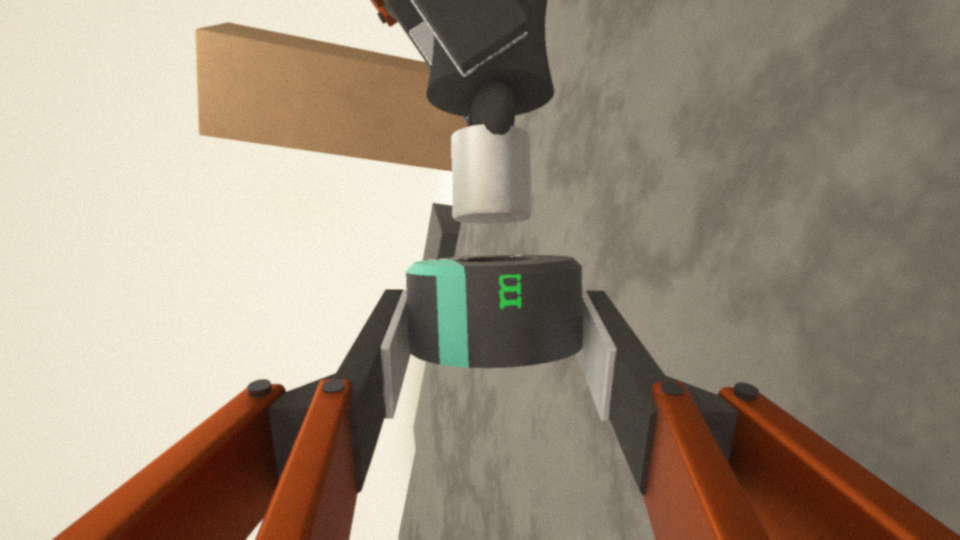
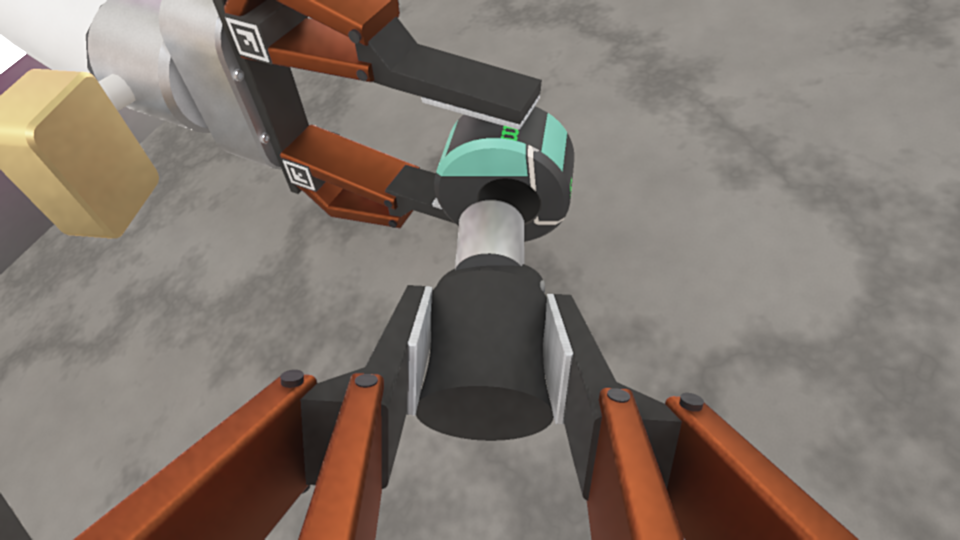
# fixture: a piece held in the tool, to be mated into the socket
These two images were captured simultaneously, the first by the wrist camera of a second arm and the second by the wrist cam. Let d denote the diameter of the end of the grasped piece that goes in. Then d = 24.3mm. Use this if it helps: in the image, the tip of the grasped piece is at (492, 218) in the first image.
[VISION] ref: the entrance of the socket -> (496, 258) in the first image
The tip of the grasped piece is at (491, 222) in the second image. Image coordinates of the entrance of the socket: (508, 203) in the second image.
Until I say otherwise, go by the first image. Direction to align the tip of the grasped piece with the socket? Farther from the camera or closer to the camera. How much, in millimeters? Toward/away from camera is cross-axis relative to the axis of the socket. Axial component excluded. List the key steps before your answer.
The first image: tip at (492, 218), socket at (496, 258)
The second image: tip at (491, 222), socket at (508, 203)
Let g be the gap along the axis, d the offset away from the first image's camera, and s the offset to the right in the first image
s ≈ -1.1 mm
In the first image it looks 12.4 mm out along the axis: 1.0 g + 0.06 d = 12.4
In the second image it looks -5.0 mm across the axis (right is positive): 1.0 d + 0.07 s = -5.0
Solving: g = 12.7 mm, d = -4.9 mm
=> 4.9 mm farther
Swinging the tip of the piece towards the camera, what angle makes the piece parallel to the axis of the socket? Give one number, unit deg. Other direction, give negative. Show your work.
If it were straight, the piece would be seen about 91° from end-on
It's seen about 99° from end-on
Its back end leans 99 - 91 = 8° farther from the camera, so its tip points closer to the camera
=> -8
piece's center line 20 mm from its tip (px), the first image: (491, 154)
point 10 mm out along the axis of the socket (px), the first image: (495, 227)
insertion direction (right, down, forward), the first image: [0.03, 1.00, 0.08]
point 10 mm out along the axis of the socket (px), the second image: (505, 221)
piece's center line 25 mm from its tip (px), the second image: (489, 275)
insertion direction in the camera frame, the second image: [0.18, -0.76, 0.62]
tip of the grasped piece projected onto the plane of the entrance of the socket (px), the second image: (496, 199)
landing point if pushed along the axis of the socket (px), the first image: (493, 259)
